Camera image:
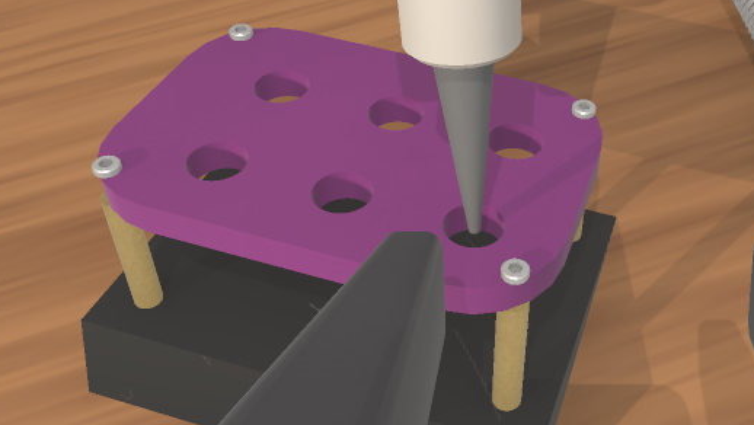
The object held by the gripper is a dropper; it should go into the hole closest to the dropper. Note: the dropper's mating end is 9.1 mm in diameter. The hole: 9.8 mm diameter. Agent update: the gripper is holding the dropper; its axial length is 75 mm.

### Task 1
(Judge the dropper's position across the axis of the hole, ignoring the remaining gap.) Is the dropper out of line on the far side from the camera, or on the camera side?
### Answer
On the camera side, 1.5 mm.

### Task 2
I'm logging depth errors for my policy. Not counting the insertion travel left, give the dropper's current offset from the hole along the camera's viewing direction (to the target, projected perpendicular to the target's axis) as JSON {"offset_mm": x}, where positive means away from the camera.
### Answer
{"offset_mm": -1.5}

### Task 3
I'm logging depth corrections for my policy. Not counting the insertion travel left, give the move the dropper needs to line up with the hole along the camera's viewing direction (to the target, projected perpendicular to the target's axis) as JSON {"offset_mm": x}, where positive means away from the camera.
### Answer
{"offset_mm": 1.5}

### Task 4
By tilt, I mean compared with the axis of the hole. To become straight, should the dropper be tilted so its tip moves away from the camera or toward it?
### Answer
It should be tilted so its tip moves away from the camera.

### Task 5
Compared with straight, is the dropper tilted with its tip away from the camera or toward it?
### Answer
It's tilted with its tip toward the camera.

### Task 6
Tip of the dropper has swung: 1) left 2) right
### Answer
2

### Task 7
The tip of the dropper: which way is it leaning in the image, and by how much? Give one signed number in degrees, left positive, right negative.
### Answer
-4°

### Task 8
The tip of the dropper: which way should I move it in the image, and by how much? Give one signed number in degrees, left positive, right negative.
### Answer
4°
